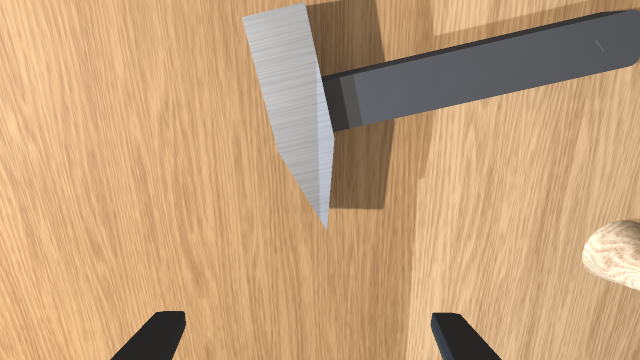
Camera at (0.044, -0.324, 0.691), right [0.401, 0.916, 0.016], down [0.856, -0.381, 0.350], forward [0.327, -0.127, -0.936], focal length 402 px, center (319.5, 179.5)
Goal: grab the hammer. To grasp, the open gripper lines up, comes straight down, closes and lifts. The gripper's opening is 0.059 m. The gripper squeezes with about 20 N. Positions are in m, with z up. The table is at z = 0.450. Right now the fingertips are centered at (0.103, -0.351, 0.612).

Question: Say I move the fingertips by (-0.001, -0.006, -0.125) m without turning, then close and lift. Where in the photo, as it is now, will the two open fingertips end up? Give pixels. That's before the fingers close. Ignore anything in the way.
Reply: (244, 162) and (355, 164)

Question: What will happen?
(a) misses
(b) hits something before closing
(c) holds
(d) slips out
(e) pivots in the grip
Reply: a

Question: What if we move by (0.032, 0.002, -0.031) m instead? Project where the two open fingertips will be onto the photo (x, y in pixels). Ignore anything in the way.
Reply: (266, 324) and (440, 325)

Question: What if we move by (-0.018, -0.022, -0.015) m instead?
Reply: (95, 257) and (318, 259)
